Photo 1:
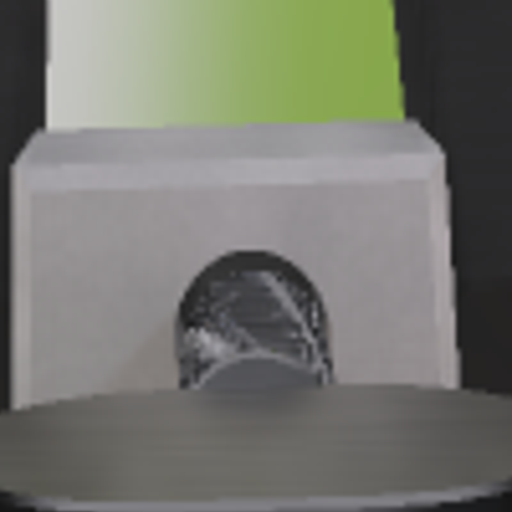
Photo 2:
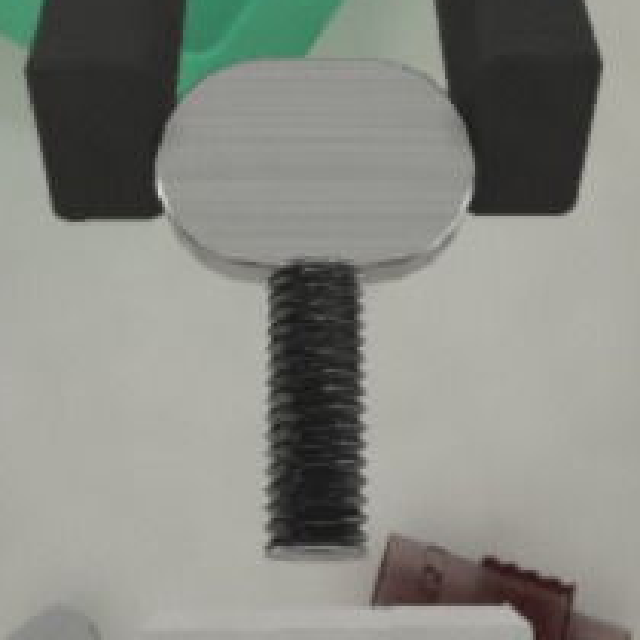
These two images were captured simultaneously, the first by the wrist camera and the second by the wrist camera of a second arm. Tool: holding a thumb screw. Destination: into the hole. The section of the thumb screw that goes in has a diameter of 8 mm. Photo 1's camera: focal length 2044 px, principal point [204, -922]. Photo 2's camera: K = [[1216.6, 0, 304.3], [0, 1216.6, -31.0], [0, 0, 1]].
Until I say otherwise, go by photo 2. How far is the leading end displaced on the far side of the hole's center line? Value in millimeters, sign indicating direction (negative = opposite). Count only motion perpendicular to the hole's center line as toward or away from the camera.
0

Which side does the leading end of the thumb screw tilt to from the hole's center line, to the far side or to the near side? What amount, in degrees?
0°

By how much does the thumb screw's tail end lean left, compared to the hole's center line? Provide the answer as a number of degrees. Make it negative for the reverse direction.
-1

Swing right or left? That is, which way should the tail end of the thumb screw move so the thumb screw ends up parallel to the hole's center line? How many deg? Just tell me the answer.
left, 1°
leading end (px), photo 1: [254, 349]
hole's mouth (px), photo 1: [252, 339]
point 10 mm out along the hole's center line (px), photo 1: [256, 380]
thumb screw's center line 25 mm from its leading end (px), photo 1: [260, 473]
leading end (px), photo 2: [316, 557]
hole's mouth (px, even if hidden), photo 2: [318, 614]
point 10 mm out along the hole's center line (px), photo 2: [315, 464]
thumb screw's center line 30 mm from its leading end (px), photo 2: [315, 166]
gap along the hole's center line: 4 mm
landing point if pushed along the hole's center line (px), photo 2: [317, 614]
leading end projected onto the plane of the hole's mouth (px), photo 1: [252, 335]
